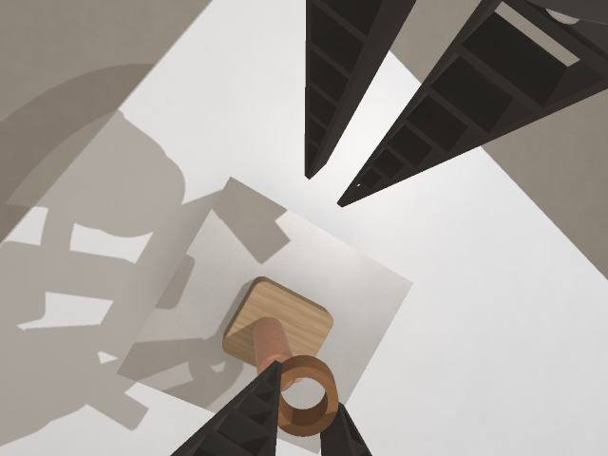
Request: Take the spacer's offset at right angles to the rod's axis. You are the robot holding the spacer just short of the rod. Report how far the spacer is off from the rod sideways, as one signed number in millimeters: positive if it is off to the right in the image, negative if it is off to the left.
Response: +7.6 mm
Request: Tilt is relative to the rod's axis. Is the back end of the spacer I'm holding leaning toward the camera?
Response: Yes.
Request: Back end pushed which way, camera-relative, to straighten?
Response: Away from the camera.
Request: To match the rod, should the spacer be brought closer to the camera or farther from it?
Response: Closer
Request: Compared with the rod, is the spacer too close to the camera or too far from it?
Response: Too far
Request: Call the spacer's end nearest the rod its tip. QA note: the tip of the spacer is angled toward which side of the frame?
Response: Right
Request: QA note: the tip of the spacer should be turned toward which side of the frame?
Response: Left
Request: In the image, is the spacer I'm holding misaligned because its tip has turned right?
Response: Yes
